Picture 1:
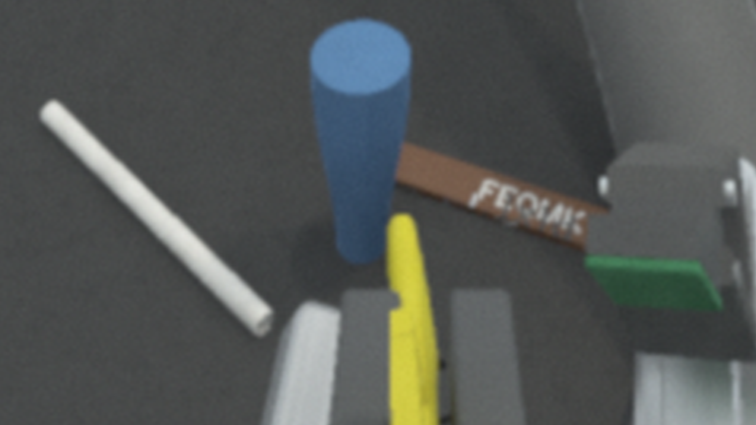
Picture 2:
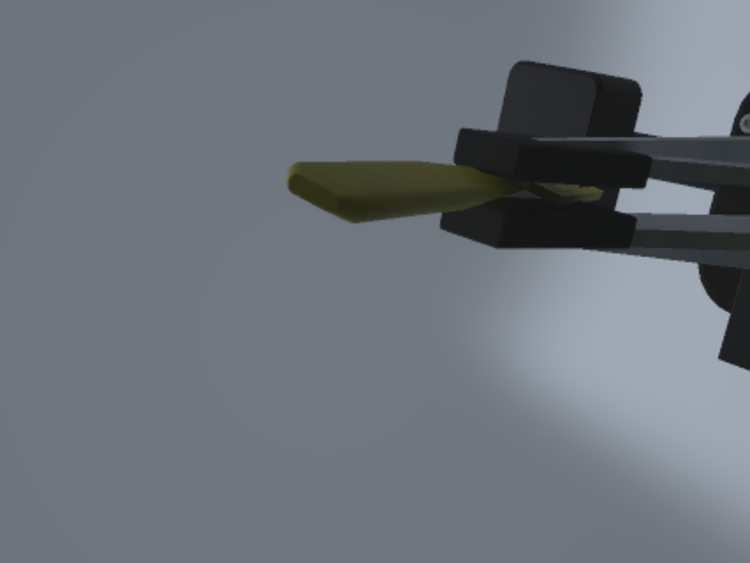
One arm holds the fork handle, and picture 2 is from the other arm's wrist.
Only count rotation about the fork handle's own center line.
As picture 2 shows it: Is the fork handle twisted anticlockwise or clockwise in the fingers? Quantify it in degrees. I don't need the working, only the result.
13° clockwise
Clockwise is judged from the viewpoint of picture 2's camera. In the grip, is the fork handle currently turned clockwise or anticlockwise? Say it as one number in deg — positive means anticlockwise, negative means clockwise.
-13
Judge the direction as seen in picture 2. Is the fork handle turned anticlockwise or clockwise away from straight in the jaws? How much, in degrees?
13° clockwise
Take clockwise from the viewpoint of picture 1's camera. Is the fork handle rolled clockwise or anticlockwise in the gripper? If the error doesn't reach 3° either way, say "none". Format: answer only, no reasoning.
Anticlockwise
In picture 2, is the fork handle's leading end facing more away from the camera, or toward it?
Toward
